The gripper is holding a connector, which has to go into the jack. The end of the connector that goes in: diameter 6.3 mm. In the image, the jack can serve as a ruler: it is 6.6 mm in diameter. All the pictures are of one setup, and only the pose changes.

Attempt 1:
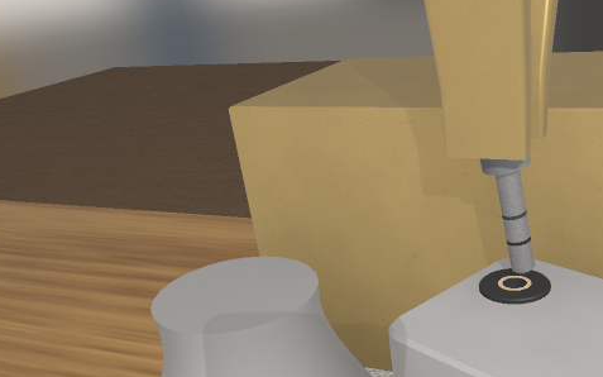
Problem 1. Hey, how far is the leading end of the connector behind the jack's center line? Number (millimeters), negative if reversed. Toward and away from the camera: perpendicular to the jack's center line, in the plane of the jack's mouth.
4.6

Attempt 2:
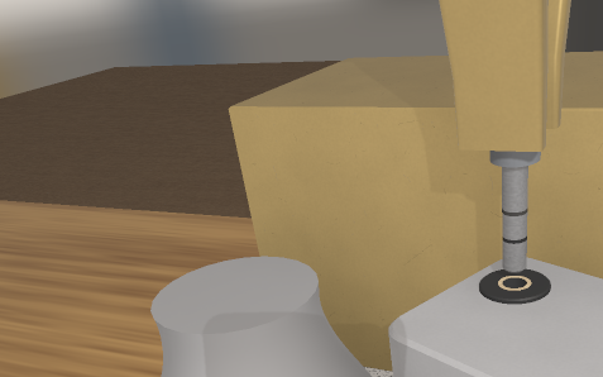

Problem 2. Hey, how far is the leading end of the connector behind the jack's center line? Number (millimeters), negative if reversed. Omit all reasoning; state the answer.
0.1

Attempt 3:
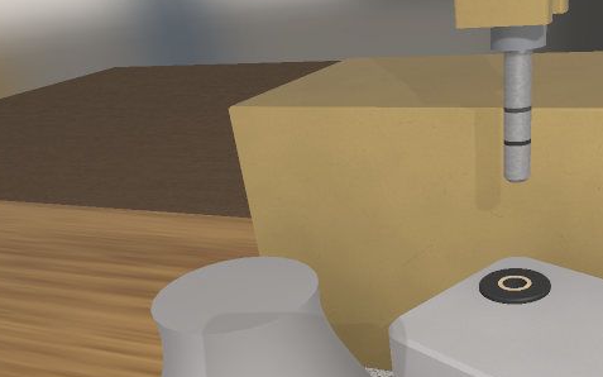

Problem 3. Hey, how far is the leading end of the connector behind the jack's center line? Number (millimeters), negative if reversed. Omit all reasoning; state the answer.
-1.9

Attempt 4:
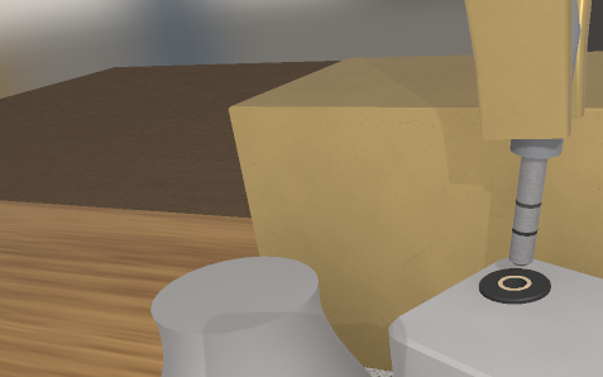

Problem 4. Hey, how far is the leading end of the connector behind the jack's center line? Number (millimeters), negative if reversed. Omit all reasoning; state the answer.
-0.3

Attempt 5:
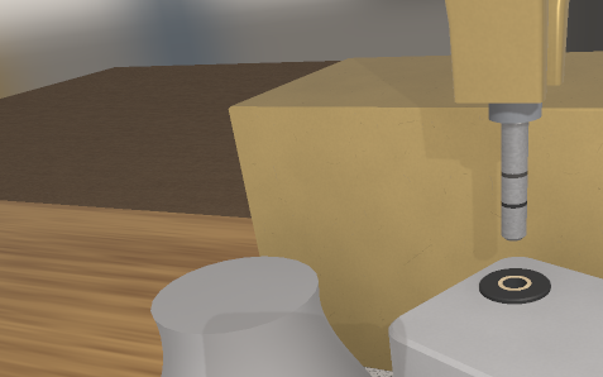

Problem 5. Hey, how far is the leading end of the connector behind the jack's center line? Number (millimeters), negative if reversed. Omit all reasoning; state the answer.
-3.1

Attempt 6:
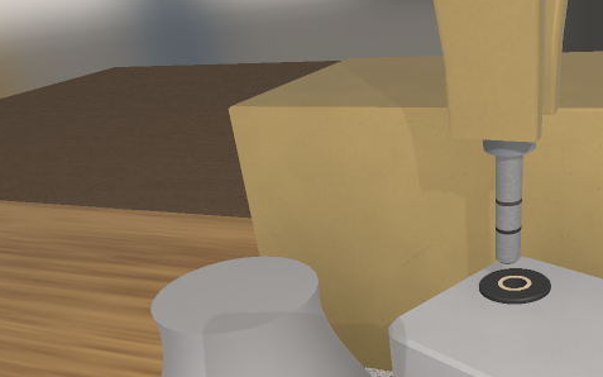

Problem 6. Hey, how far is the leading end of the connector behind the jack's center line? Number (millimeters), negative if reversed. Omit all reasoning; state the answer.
-3.9

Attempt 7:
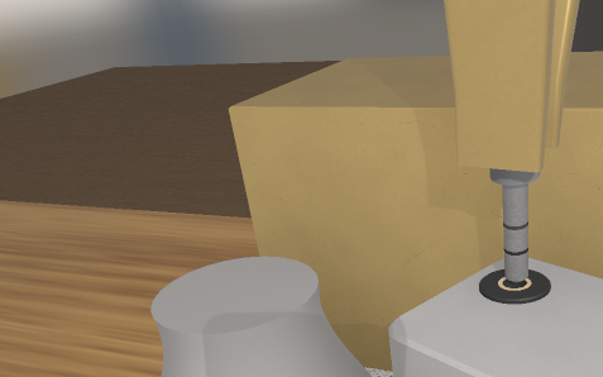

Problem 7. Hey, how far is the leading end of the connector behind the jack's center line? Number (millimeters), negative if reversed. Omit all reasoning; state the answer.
2.2

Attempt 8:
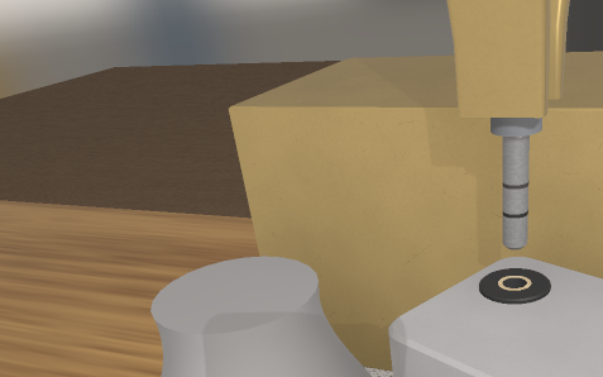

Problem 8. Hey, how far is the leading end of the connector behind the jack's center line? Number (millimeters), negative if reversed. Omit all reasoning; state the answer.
0.0
